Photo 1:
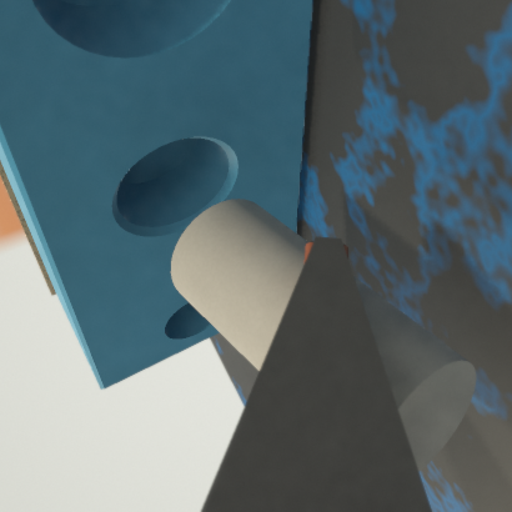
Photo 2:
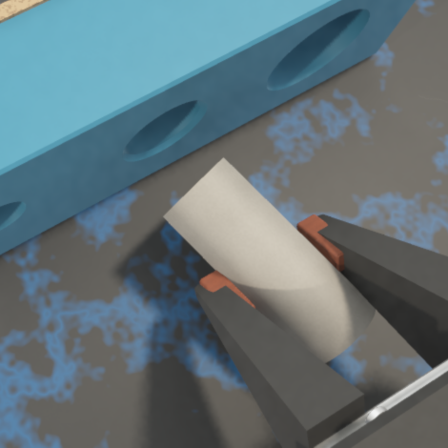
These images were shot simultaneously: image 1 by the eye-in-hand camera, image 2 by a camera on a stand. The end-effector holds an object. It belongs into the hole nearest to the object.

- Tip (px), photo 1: [222, 251]
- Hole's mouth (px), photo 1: [178, 189]
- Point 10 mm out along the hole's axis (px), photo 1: [198, 220]
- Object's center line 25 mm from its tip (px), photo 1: [297, 315]
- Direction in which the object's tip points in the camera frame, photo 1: [-0.67, -0.44, 0.59]
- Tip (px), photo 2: [193, 187]
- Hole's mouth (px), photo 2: [165, 132]
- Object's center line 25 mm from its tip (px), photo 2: [255, 250]
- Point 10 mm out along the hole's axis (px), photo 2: [183, 159]
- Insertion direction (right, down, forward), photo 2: [-0.49, -0.82, 0.30]
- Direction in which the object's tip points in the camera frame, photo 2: [-0.69, -0.71, 0.11]
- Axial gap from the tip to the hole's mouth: 18.3 mm
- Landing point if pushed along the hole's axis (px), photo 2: [159, 136]
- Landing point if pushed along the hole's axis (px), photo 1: [184, 191]
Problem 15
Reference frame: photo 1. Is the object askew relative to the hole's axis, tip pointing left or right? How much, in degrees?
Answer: 12° left
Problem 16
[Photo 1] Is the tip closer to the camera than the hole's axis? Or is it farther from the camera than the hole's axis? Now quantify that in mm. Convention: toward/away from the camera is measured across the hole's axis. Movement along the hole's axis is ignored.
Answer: 2.1 mm farther
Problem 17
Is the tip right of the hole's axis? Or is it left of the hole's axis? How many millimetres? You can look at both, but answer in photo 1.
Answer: 0.9 mm right
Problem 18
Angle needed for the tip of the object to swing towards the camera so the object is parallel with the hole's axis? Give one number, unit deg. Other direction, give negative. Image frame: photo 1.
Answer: +12
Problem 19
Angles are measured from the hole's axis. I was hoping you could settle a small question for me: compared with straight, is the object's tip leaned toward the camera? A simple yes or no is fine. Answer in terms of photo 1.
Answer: No
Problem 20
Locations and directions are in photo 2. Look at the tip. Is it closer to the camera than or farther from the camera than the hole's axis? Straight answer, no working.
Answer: Farther
